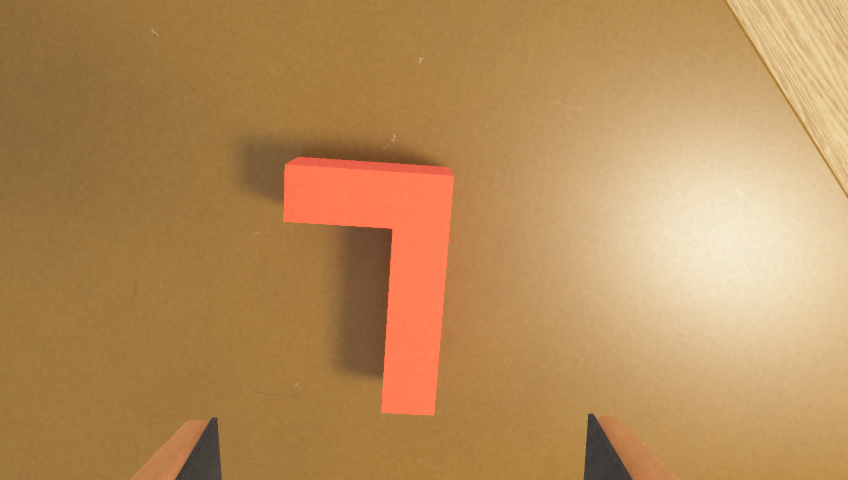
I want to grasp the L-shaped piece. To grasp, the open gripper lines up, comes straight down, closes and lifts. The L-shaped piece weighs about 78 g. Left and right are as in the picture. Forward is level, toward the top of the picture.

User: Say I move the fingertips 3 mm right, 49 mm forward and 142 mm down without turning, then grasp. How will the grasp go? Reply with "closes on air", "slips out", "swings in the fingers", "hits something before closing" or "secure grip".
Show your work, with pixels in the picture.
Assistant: Open fingertips: (321, 144) and (501, 145)
Their height above the table: 7 mm
Way in: a finger hits the L-shaped piece at (313, 169).
Answer: hits something before closing

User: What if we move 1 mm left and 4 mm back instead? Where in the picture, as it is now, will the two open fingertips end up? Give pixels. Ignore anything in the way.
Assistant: (215, 472) and (578, 467)

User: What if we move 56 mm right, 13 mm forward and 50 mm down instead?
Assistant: (477, 302) and (739, 301)

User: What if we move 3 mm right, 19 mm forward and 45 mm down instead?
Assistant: (277, 287) and (555, 286)
